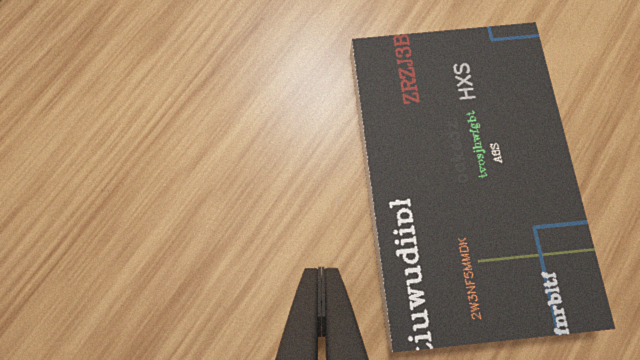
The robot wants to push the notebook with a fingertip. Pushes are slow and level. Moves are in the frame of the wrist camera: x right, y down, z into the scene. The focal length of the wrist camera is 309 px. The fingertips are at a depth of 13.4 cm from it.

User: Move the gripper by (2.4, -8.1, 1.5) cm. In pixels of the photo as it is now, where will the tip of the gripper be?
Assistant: (370, 99)

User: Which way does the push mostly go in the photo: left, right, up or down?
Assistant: up

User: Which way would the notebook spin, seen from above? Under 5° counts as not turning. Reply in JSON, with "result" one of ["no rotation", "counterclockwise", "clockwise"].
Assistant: {"result": "clockwise"}
